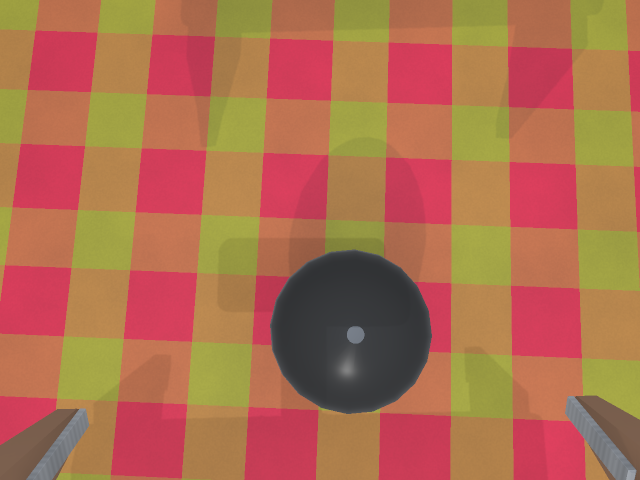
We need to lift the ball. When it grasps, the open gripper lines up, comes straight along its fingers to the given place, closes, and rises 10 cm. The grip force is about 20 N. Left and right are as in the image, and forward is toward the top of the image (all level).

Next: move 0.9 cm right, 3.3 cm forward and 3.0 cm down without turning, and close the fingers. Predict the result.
It slips out as the fingers close.
